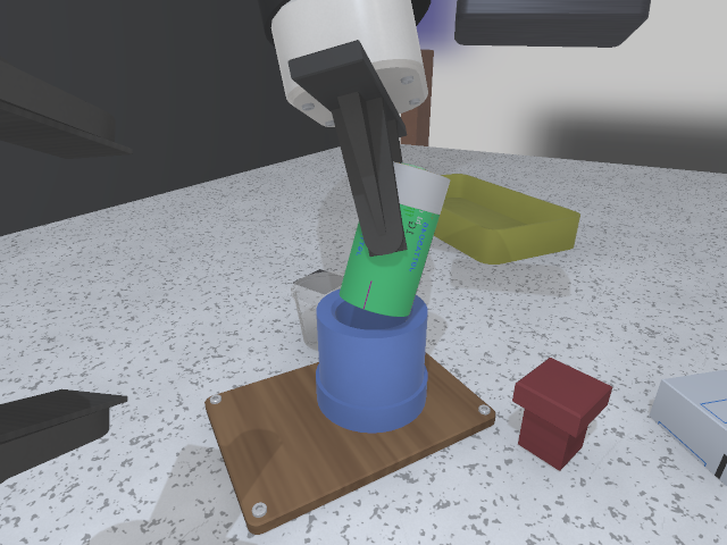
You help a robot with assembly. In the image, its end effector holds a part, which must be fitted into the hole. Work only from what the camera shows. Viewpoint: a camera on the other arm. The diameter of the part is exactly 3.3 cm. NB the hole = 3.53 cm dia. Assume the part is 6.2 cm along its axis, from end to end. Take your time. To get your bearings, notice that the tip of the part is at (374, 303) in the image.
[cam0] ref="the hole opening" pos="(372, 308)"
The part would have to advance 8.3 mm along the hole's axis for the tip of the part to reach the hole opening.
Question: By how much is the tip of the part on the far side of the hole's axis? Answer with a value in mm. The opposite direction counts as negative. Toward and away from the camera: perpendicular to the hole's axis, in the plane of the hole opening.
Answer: -10.8
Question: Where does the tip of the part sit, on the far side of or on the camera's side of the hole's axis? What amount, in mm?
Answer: 10.8 mm to the camera's side
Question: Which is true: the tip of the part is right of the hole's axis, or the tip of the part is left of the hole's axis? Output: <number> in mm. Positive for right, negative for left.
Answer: 1.1
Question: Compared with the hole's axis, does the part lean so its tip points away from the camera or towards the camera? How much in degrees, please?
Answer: 15° towards
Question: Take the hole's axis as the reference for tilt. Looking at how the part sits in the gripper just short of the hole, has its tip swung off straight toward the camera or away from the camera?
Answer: Its tip has swung 15° toward the camera.
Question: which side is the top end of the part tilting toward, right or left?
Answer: right
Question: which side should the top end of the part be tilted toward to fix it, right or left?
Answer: left
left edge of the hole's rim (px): (335, 307)
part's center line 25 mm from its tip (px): (389, 250)
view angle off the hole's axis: 61°
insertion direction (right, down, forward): [0.00, 0.90, 0.43]
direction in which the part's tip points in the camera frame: [-0.27, 0.95, 0.18]
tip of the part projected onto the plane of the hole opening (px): (374, 319)
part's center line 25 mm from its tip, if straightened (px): (374, 252)
